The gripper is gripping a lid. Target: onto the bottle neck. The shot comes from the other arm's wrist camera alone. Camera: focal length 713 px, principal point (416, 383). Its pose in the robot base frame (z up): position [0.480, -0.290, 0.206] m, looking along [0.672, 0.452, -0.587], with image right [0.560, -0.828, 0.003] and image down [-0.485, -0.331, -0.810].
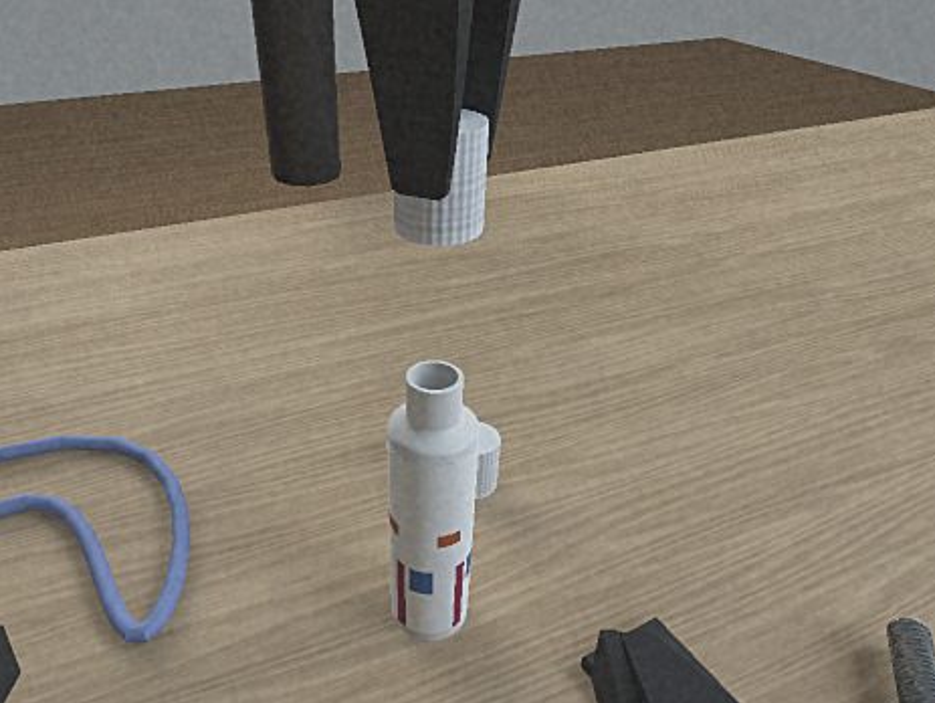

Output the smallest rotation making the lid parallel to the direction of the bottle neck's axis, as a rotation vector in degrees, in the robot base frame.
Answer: [0, 0, 0]

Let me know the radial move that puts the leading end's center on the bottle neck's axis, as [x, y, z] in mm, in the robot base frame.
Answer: [-0.5, -0.1, 0.0]

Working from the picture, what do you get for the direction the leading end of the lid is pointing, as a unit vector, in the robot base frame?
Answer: [0.00, -0.01, -1.00]

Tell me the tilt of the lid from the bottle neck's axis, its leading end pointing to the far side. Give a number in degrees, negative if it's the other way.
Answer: 0

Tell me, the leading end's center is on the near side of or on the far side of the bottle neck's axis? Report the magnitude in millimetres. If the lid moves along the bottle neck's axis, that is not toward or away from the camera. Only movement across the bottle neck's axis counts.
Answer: 0.5 mm to the far side

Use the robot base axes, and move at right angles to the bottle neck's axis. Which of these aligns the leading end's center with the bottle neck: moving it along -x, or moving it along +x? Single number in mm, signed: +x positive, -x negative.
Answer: -0.5

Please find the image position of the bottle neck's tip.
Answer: (434, 376)

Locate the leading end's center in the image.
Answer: (438, 227)

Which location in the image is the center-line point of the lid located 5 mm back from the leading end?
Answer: (438, 206)

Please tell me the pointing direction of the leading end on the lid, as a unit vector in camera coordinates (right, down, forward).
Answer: [0.00, 0.81, 0.58]

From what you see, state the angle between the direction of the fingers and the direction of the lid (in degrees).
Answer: 1

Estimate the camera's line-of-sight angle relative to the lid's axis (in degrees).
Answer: 67

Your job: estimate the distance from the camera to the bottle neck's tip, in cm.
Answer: 18.8 cm

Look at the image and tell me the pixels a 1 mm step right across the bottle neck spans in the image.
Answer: 3.8

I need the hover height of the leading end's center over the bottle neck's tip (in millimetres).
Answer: 41.5

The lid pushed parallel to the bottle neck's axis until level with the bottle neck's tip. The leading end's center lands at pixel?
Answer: (435, 375)

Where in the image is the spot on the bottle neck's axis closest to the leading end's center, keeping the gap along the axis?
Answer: (437, 228)
